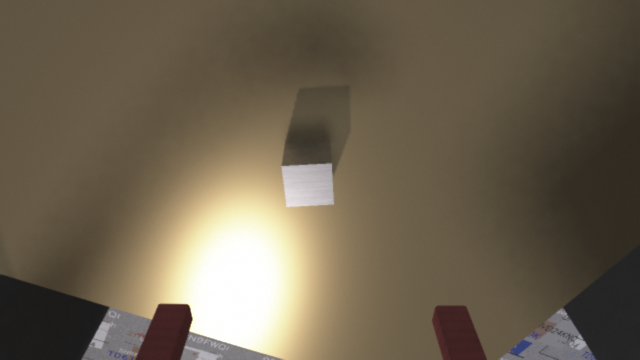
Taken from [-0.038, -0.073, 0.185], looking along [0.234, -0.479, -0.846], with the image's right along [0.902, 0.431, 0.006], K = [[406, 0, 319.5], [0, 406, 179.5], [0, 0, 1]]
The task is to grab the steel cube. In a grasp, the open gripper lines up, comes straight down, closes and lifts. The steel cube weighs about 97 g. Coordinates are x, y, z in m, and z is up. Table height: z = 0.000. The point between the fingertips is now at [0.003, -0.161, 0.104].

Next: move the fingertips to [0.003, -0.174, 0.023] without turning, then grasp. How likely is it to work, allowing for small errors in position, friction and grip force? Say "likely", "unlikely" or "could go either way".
could go either way

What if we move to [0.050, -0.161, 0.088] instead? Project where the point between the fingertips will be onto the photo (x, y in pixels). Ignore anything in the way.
[434, 314]

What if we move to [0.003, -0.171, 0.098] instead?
[299, 315]

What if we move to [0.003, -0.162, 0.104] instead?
[310, 315]
